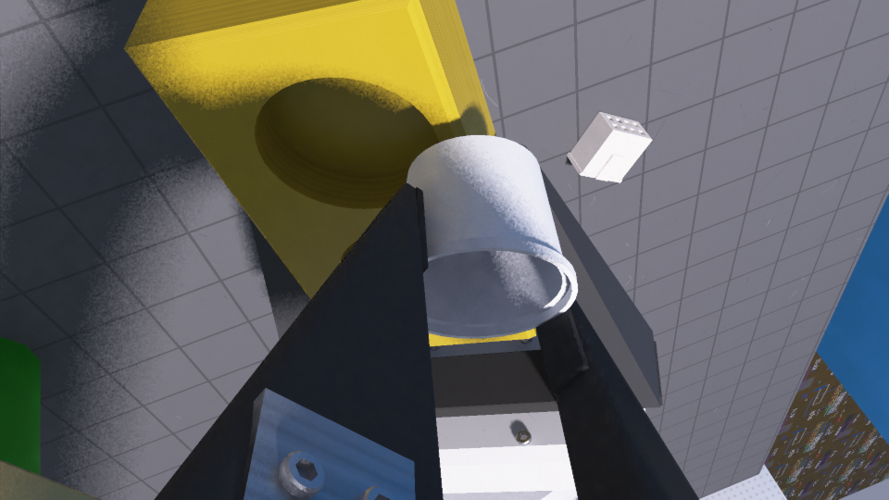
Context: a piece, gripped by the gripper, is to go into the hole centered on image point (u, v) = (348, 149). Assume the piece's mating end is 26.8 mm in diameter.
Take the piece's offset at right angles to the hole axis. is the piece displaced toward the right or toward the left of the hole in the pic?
toward the right
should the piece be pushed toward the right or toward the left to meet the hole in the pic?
toward the left
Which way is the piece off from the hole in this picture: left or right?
right
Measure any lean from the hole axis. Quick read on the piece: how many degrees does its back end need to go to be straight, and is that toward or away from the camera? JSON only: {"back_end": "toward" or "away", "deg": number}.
{"back_end": "toward", "deg": 4}
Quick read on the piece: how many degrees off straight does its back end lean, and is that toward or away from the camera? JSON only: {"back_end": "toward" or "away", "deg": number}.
{"back_end": "away", "deg": 4}
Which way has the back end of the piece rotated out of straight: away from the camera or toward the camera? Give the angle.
Away from the camera, 4°
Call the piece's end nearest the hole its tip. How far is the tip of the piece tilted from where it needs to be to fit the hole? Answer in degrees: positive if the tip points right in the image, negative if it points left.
-6°
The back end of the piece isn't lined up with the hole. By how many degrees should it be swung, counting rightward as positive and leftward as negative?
-6°
